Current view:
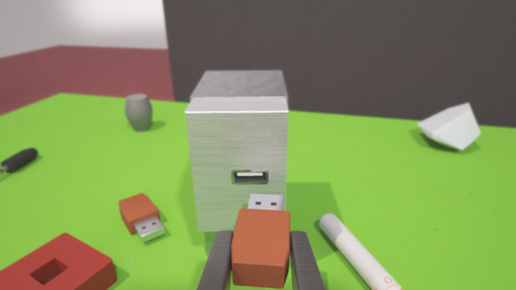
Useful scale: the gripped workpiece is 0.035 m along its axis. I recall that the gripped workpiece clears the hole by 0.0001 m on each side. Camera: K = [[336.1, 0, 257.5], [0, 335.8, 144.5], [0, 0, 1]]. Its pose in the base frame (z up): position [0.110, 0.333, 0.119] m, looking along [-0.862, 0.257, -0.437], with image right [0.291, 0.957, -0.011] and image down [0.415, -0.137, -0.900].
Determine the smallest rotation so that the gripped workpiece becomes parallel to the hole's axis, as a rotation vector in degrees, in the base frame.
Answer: [0, -1, 5]
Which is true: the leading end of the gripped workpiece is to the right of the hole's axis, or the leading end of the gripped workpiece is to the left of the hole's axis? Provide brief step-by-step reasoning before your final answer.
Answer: Tip at (267, 199), hole at (249, 177)
Gap along the axis ≈ 8.2 mm
Pushed straight in, it lands at (266, 186)
Its miss has a component of 16.9 px to the right
Scale that way ≈ 2.64 px/mm
Offset = 16.9 / 2.64 = 6.4 mm
Answer: Right
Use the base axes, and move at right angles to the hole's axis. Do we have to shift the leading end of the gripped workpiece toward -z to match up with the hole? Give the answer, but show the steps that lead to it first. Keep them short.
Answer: Move to the right ≈ -6.4 mm, along [0.30, 0.95, -0.02]
Move away from the viewer ≈ -4.1 mm, along [-0.01, -0.02, -1.00]
z: -6.4 × -0.02 + -4.1 × -1.0 = 4.2 mm
Answer: No
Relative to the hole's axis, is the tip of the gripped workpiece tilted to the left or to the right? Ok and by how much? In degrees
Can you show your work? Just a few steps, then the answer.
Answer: Tip at (267, 199)
30 mm back along its center line: (259, 262)
If it were straight, that would be at (268, 261)
The difference has a component of 9.2 px to the left
At about 3.57 px/mm, that's 9.2 / 3.57 = 2.6 mm
Its rear end leans asin(2.6 / 30) = 5° that way, so its tip points to the right
Answer: Right, 5°
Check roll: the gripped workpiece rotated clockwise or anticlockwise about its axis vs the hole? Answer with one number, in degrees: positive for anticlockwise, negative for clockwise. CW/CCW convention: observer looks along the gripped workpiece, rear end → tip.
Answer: -1
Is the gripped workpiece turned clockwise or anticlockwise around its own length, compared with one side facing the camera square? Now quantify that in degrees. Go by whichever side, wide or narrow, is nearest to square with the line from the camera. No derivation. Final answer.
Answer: Anticlockwise, 5°
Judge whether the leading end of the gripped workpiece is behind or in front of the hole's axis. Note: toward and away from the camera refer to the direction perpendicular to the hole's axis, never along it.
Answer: Behind
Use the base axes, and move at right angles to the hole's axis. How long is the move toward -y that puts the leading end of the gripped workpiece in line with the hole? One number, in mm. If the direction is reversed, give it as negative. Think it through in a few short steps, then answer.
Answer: Move to the right ≈ -6.4 mm, along [0.30, 0.95, -0.02]
Move away from the viewer ≈ -4.1 mm, along [-0.01, -0.02, -1.00]
y: -6.4 × 0.95 + -4.1 × -0.02 = -6.0 mm
Answer: 6.0
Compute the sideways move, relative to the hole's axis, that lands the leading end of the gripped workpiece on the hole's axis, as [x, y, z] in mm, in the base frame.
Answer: [-1.9, -6.0, 4.3]
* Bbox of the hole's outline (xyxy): [233, 171, 266, 182]
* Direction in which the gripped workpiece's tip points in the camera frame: [0.09, -0.45, 0.89]
